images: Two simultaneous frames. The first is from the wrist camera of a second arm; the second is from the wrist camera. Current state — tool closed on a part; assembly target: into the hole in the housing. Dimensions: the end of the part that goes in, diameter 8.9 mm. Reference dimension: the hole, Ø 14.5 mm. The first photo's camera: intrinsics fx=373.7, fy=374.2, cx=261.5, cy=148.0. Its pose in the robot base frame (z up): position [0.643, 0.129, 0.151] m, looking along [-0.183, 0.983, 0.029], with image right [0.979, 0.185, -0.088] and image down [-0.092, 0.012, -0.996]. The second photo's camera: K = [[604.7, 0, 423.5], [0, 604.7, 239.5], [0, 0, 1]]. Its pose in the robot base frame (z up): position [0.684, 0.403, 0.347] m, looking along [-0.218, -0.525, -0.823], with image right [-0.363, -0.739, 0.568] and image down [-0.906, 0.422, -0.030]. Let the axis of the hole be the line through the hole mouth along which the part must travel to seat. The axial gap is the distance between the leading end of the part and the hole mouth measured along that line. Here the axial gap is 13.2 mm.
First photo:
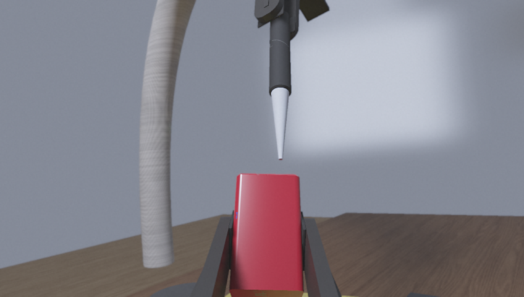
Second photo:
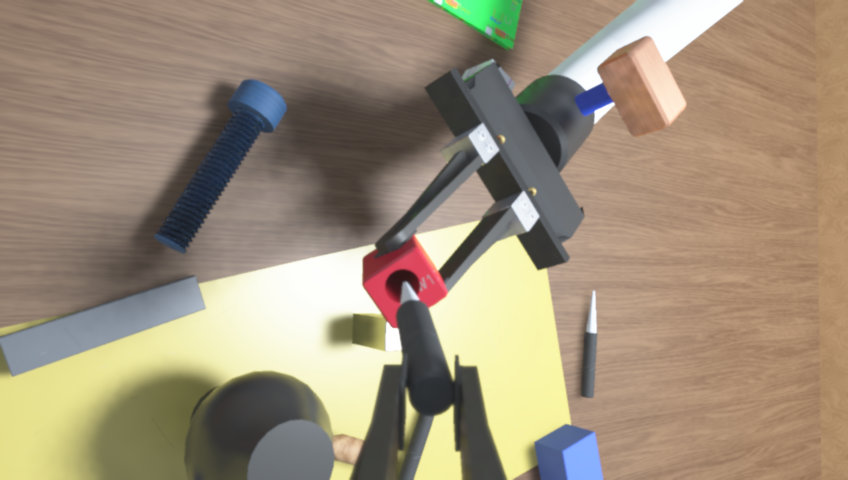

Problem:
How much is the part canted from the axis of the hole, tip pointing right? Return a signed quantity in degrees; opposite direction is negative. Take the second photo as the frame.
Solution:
0
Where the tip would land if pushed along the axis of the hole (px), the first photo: (280, 186)
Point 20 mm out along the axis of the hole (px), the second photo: (405, 300)
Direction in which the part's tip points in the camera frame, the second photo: [-0.10, -0.20, 0.98]
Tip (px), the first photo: (280, 159)
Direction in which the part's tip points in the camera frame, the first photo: [-0.02, 0.84, -0.54]
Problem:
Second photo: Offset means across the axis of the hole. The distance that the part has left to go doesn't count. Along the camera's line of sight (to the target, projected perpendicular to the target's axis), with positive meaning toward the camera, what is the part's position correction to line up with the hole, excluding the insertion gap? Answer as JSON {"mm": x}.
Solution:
{"mm": -4.4}
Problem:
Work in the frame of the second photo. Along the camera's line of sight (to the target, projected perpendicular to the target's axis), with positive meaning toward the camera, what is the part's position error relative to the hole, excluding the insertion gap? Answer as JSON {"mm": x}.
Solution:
{"mm": 4.4}
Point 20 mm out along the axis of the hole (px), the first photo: (272, 149)
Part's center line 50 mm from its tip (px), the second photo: (416, 327)
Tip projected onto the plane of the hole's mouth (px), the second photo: (403, 275)
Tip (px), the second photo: (405, 284)
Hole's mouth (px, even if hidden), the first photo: (272, 188)
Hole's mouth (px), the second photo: (402, 286)
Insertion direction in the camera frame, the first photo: [-0.02, 0.84, -0.54]
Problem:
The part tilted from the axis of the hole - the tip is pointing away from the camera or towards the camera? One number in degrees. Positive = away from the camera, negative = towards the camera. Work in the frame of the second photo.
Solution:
0
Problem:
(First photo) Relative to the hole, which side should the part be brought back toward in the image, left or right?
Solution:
Left
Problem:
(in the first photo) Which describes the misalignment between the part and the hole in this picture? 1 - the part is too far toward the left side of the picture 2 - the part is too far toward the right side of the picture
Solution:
2
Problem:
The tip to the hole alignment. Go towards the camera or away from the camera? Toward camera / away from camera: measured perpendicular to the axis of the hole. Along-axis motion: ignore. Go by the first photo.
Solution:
Away
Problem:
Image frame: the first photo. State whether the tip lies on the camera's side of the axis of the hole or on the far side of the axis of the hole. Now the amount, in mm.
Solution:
Camera's side, 2.5 mm
